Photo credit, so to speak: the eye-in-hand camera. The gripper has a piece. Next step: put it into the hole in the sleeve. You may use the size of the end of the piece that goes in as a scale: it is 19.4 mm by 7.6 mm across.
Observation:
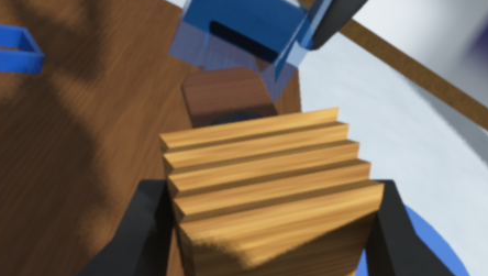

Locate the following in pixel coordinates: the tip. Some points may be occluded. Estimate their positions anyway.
(217, 78)
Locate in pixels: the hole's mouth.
(239, 49)
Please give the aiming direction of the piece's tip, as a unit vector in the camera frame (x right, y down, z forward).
[-0.29, -0.74, 0.61]
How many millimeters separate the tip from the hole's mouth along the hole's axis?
15.0 mm
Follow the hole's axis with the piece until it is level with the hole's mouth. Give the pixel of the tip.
(221, 49)
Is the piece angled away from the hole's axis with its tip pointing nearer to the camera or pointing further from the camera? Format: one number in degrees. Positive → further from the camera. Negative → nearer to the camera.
-4
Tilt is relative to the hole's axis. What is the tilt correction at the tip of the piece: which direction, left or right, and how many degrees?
Right, 18°
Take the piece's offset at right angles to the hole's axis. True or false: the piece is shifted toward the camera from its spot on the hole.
False
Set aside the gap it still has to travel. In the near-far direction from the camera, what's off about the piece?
It's too far from the camera.
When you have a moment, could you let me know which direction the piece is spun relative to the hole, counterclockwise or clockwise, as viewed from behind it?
Counterclockwise
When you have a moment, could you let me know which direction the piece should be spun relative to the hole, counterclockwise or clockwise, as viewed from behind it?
Clockwise
